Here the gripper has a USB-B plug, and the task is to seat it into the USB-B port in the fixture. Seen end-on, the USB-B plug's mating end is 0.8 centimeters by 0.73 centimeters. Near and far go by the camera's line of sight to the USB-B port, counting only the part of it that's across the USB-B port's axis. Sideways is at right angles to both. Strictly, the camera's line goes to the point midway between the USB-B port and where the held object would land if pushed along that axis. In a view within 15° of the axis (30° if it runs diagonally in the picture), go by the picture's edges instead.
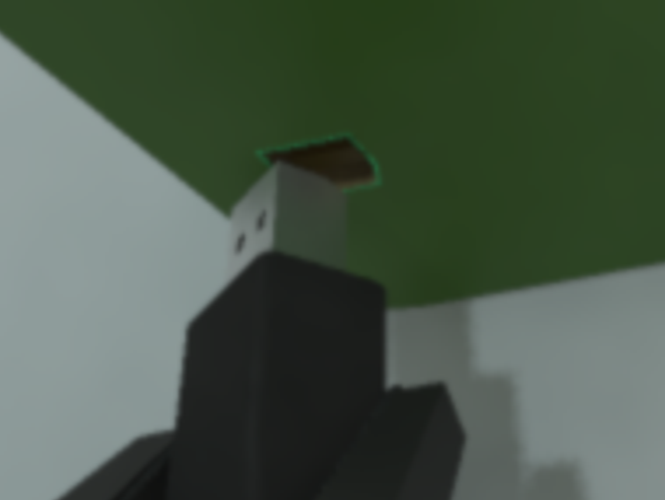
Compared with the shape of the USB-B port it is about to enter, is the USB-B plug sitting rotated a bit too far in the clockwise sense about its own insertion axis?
No
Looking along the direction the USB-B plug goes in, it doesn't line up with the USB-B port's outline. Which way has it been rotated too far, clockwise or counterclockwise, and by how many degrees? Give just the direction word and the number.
counterclockwise 31
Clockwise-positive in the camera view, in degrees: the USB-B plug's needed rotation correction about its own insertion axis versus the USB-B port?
31°
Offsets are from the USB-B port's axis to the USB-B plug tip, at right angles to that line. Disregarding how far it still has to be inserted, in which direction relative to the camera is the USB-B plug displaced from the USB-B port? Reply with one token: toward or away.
away
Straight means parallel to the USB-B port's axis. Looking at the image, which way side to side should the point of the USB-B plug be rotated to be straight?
Right
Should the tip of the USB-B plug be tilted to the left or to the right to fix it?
The tip should be tilted to the right.
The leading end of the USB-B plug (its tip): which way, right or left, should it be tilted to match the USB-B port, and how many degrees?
Right, 4°
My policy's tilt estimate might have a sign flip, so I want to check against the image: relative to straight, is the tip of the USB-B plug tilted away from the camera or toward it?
The tip is tilted away from the camera.
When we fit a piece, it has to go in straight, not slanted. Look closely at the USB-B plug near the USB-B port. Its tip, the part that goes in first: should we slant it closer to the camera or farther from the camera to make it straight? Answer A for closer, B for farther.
A
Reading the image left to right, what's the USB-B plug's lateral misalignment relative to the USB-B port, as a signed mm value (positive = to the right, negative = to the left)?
-2.3 mm
